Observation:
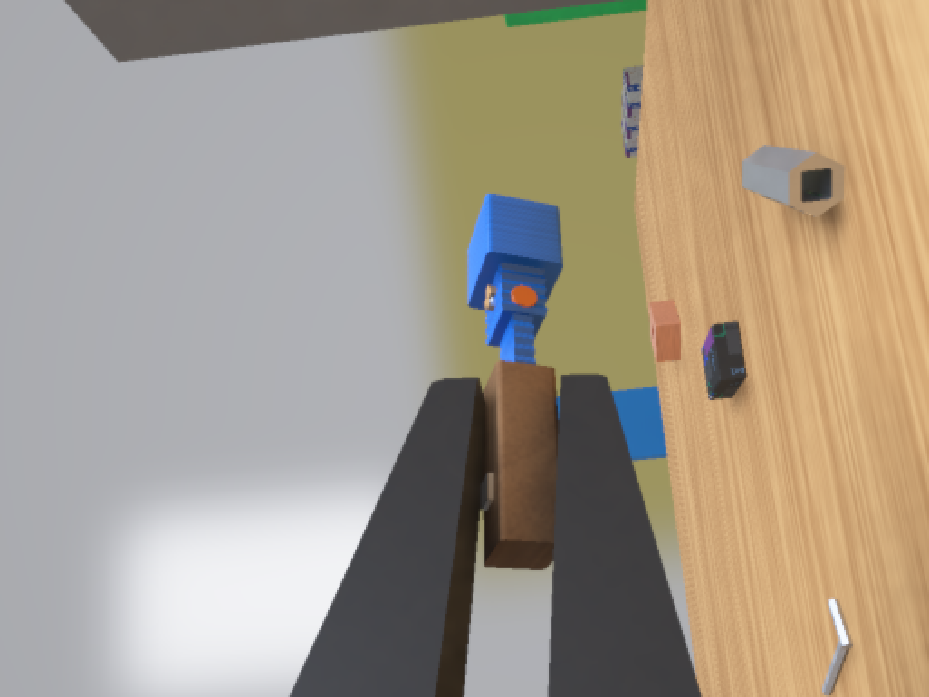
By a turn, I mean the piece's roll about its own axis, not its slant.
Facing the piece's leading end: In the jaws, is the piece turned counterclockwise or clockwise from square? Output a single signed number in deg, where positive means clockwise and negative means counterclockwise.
-23
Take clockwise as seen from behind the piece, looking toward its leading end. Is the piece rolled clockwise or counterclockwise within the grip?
Clockwise
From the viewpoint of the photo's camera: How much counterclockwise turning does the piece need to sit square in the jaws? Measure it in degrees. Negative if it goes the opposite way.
23
